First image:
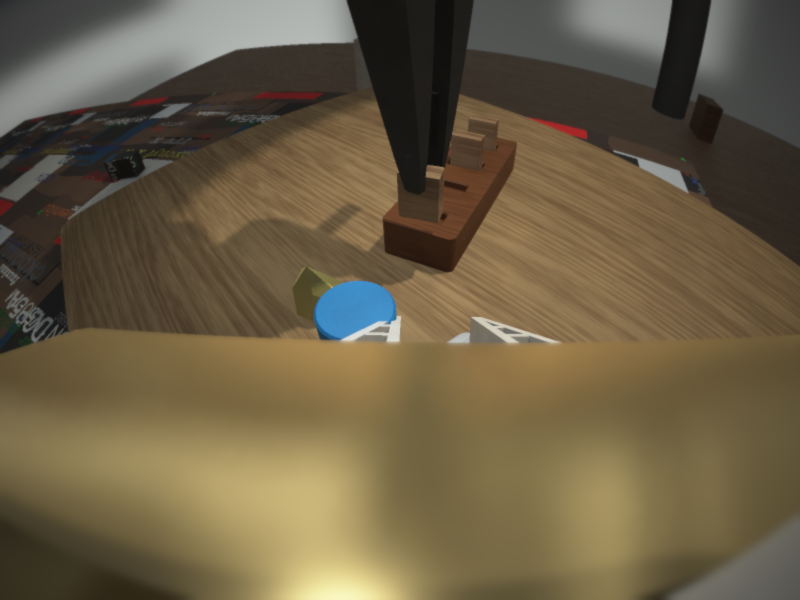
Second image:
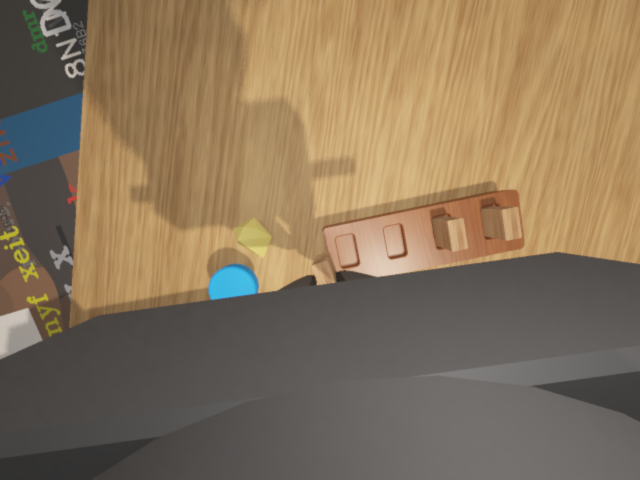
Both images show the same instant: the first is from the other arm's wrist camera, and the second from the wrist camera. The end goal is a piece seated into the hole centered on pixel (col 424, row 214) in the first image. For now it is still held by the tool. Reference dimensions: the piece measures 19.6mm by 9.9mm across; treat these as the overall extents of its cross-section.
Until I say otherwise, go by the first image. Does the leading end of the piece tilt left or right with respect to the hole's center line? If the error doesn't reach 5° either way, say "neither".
neither

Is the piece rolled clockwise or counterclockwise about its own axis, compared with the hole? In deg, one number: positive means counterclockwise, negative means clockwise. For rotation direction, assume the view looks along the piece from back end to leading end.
8

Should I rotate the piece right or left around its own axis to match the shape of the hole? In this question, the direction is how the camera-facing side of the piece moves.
left

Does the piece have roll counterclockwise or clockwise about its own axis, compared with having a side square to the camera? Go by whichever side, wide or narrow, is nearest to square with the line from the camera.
clockwise

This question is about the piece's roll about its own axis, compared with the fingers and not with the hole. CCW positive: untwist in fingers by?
-12°

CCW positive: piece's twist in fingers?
+12°

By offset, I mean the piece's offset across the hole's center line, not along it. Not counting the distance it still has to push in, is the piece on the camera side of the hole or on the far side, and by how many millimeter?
On the camera side, 16.6 mm.

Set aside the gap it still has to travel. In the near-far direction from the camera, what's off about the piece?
It's too near the camera.

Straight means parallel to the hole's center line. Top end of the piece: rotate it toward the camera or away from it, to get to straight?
Away

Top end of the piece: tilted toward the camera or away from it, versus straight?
Toward

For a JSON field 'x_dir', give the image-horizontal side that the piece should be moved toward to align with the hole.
right
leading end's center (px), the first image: (420, 213)
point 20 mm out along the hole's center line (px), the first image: (424, 182)
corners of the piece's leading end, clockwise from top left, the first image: (404, 203), (443, 211), (438, 223), (398, 216)
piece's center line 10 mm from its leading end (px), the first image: (420, 197)
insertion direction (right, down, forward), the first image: [0.03, 0.68, 0.73]
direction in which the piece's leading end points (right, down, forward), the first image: [0.04, 0.62, 0.79]
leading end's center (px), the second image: (327, 267)
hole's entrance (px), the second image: (347, 251)
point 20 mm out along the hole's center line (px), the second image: (350, 256)
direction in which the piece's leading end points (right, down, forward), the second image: [0.07, -0.17, 0.98]
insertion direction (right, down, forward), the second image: [0.00, -0.13, 0.99]
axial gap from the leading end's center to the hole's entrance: 12.0 mm
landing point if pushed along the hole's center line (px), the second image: (326, 263)
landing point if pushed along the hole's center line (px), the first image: (420, 233)

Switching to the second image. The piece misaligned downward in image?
Yes

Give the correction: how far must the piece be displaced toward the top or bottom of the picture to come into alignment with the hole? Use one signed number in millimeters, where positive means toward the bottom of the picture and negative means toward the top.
-8.5 mm
